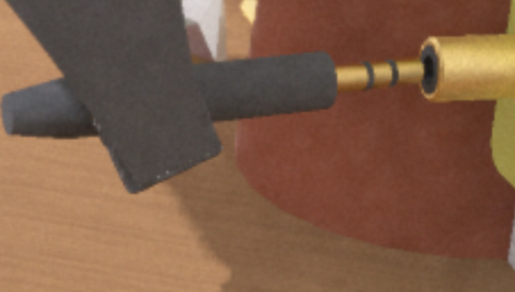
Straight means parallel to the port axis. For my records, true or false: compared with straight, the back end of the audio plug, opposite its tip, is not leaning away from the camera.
True
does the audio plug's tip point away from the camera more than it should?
yes
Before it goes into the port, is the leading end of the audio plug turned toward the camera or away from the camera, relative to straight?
away
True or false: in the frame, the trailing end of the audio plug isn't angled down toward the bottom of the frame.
False
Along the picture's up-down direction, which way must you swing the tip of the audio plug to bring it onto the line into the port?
Downward
